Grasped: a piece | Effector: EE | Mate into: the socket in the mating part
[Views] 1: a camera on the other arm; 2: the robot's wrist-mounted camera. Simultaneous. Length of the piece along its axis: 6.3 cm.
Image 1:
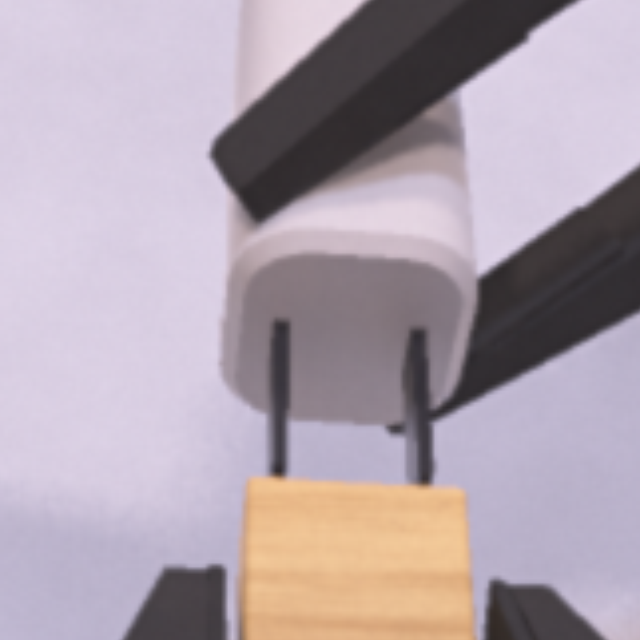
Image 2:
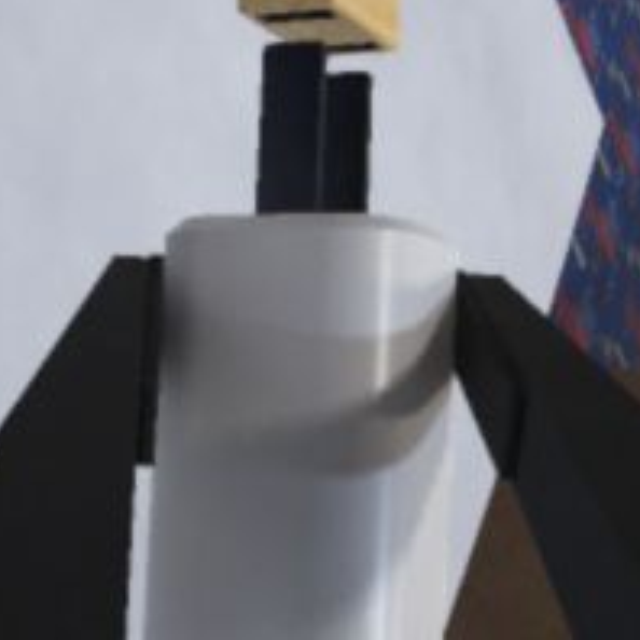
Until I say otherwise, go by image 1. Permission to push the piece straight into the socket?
Yes. It's lined up and straight, so guide it straight in.
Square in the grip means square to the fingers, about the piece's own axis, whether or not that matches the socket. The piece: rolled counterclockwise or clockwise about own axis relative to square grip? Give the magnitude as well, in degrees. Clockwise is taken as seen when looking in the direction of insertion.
Counterclockwise, 29°
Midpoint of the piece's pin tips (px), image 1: (349, 493)
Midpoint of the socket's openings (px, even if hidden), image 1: (350, 517)
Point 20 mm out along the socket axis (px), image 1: (347, 345)
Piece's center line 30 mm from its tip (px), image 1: (344, 249)
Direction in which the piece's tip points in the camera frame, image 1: [0.02, 0.67, -0.74]
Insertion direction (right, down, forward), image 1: [0.01, 0.67, -0.74]
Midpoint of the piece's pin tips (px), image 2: (319, 58)
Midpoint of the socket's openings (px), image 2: (320, 33)
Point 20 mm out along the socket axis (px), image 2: (312, 226)
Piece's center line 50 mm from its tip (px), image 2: (298, 555)
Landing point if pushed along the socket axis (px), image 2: (320, 33)
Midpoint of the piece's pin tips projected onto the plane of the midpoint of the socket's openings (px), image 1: (349, 517)
